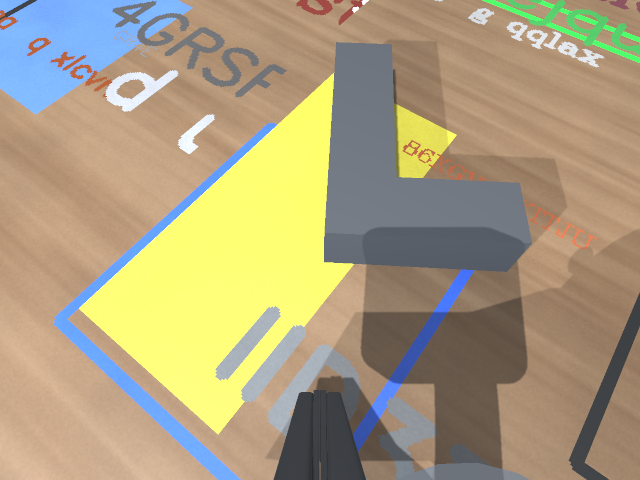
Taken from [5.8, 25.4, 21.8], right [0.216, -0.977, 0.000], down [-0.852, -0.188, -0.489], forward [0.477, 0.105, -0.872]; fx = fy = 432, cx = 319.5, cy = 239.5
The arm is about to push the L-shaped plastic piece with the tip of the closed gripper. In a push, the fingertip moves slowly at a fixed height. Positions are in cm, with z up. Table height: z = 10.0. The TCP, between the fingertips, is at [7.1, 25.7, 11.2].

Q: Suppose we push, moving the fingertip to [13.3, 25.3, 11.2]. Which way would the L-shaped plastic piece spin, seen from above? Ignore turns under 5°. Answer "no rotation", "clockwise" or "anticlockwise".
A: no rotation

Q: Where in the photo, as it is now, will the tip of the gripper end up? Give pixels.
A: [378, 199]

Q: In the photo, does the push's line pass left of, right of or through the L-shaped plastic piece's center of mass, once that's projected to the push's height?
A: Through it
